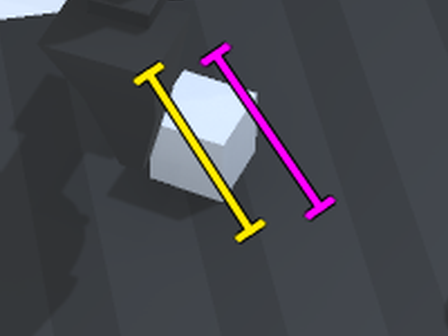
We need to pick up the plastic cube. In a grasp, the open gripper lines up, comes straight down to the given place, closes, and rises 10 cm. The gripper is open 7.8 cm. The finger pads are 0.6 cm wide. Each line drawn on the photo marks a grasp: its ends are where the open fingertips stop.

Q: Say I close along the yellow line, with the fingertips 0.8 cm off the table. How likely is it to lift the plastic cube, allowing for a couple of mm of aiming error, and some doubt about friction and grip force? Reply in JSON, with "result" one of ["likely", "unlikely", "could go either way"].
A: {"result": "likely"}
